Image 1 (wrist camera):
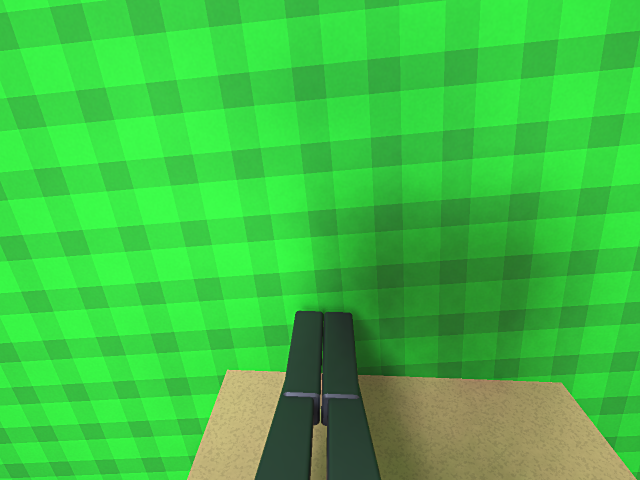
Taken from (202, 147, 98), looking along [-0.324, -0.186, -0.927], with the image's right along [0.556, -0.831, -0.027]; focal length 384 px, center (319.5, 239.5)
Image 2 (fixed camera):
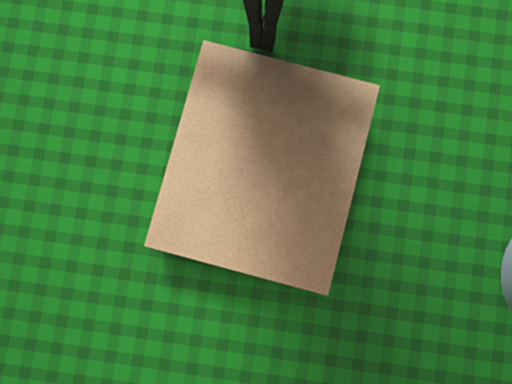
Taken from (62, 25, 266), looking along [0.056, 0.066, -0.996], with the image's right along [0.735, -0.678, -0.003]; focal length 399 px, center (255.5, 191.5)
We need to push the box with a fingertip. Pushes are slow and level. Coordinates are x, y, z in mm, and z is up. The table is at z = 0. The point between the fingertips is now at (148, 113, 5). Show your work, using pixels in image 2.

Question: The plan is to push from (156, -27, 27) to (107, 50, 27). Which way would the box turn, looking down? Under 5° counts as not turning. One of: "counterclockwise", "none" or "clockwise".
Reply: Center of mass: (263, 169)
Path: (430, 184) to (282, 145)
Looking along the push, its line passes 16 mm right of the center of mass.
Pushing on the right turns it counterclockwise.
Answer: counterclockwise
